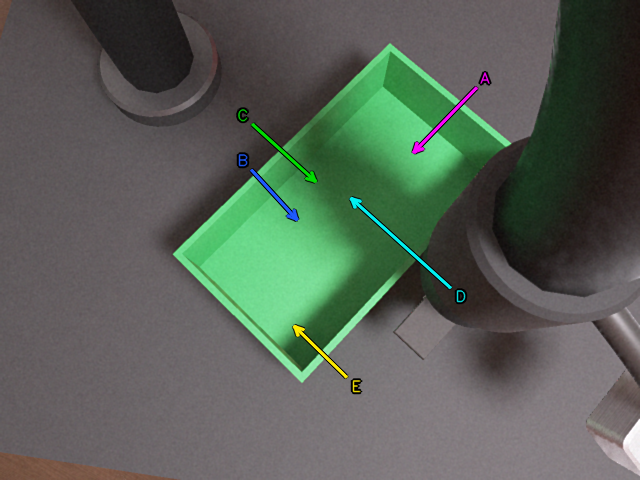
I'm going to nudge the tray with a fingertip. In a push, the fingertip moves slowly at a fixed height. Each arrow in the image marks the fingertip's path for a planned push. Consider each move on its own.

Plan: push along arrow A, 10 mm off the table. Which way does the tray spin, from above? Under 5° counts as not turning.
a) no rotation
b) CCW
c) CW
a

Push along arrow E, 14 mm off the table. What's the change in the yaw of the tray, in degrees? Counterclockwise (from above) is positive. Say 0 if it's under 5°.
-15
